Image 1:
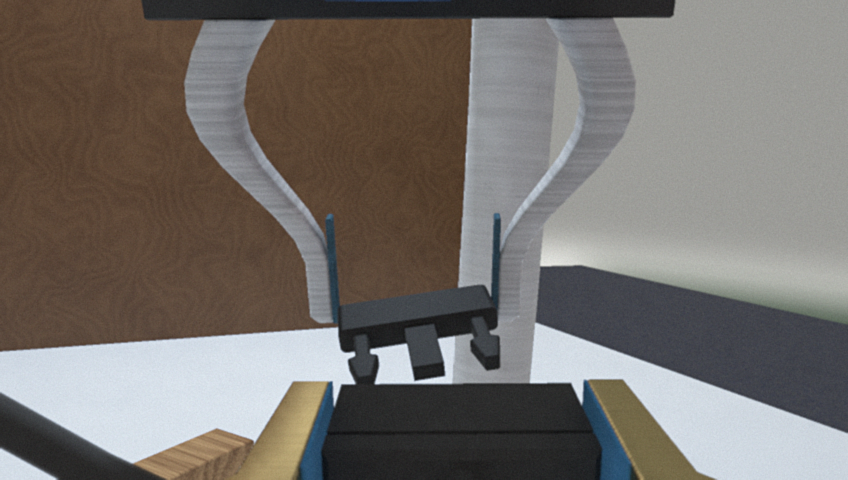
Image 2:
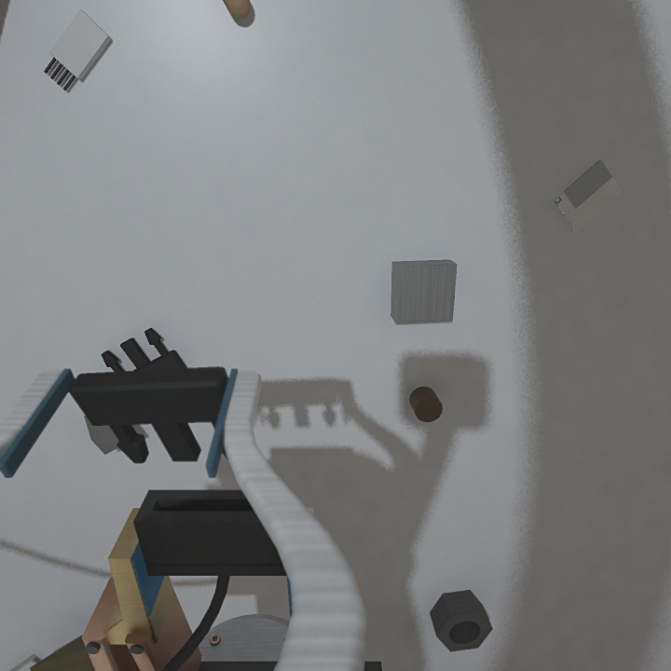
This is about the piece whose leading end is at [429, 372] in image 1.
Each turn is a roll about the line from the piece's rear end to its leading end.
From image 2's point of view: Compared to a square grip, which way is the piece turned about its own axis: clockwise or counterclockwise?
Clockwise

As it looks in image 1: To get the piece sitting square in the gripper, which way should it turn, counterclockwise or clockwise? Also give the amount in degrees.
5° clockwise

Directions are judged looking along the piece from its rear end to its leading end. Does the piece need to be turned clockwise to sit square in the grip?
No

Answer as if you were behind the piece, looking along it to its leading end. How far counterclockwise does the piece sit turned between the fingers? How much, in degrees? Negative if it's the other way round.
-5

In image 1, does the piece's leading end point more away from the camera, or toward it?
Toward
